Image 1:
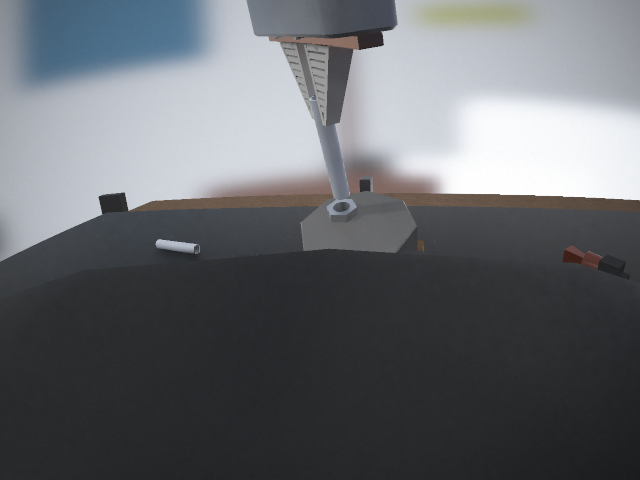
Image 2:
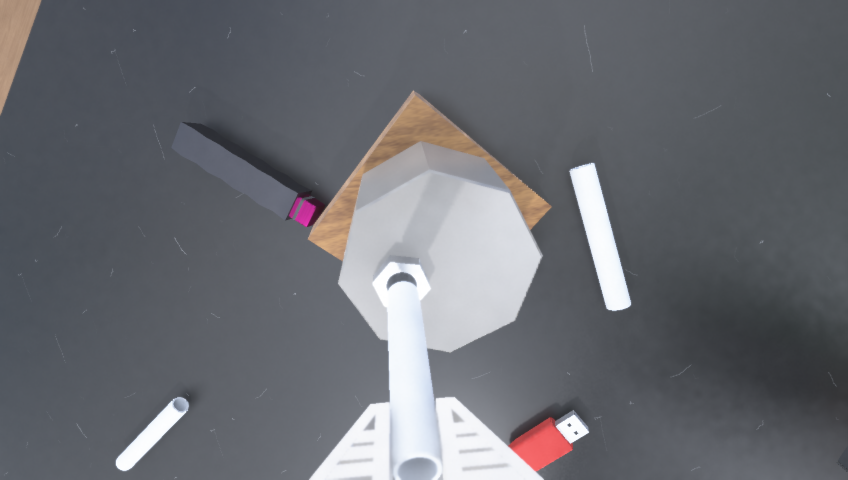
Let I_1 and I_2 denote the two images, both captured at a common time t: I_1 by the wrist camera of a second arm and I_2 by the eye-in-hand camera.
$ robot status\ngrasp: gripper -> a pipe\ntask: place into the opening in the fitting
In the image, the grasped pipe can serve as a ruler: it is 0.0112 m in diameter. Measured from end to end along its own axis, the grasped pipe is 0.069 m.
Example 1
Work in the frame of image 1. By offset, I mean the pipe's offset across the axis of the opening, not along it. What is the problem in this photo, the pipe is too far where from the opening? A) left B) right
B
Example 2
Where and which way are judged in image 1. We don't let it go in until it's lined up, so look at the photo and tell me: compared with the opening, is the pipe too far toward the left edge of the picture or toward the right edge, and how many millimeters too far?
Toward the right edge, 1.6 mm
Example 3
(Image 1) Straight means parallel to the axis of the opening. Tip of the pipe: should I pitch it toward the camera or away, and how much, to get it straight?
Toward, 2°
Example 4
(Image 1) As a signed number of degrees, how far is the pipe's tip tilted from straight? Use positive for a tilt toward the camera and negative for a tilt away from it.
-2°
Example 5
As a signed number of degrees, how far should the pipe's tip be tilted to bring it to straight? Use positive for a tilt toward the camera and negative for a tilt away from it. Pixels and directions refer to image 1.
+2°
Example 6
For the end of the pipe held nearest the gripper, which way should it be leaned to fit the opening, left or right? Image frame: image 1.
right
